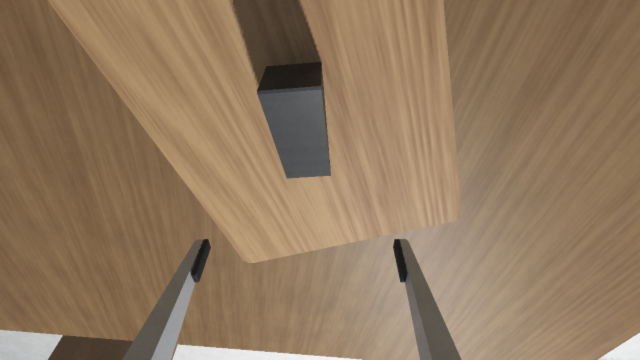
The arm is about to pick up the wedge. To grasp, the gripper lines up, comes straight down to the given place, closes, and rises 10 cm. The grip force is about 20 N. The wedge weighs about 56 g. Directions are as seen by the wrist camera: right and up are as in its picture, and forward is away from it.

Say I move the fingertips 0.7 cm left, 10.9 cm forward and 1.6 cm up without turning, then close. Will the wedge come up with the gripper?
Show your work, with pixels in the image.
Open fingertips: [250, 193] and [351, 192]
Their height above the table: 2.1 cm
Way in: clear.
Between the pads: nothing. They close 1.7 cm short of it.
Answer: No
